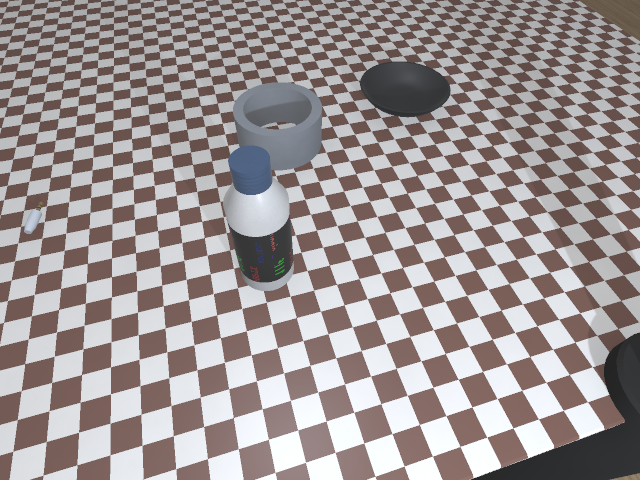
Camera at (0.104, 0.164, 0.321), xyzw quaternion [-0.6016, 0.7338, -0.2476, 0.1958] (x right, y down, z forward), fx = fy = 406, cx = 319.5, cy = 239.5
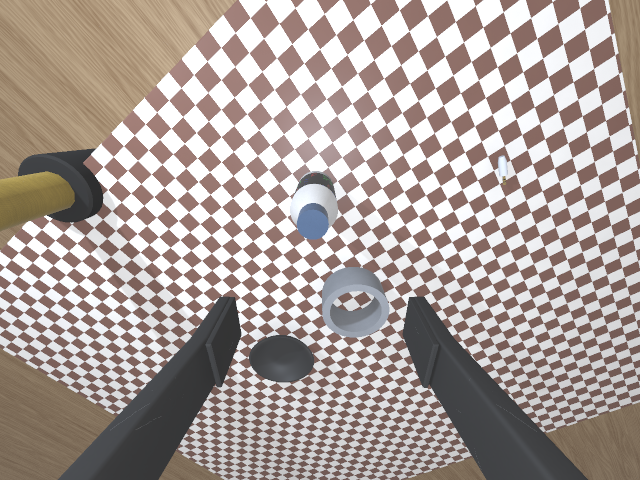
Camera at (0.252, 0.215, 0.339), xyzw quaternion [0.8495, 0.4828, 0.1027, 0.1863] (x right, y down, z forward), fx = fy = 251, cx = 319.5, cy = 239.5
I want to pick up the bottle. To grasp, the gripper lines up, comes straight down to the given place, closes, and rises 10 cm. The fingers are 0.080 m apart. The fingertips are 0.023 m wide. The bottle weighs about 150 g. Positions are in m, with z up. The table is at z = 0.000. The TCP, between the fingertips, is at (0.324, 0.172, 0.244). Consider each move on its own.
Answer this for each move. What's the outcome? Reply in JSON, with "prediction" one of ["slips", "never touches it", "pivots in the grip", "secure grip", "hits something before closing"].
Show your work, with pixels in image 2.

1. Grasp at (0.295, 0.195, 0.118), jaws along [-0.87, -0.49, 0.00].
Open fingertips: (286, 161) and (365, 206)
Their height above the table: 0.118 m
Way in: clear.
Between the pads: nothing. They close 0.008 m to the side of it.
Answer: {"prediction": "never touches it"}

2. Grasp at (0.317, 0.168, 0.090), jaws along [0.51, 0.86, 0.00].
Open fingertips: (276, 210) and (353, 210)
Their height above the table: 0.090 m
Way in: clear.
The fingers overlap it by 0.044 m from their tips.
Width at the pads: 0.048 m
Once gripped, the pads press on it head-on.
Weight: about 150 g
Center of mass: (314, 200), 0.001 m horizontally from the middle of where it's gripped
The pads can hold that.
Answer: {"prediction": "secure grip"}
